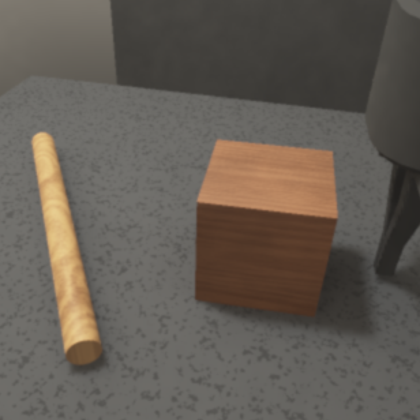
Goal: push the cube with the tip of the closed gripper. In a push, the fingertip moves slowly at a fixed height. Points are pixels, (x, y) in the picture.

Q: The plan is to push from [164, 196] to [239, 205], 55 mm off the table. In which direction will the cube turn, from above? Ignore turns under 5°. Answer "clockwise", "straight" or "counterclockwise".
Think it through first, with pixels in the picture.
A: In the picture, it goes mostly right.
The center of mass is at [264, 225]. Projected to the push's height, it's at [268, 190].
The push's line passes below the center of mass.
Pushing right, below the center of mass, turns it counterclockwise.
Answer: counterclockwise
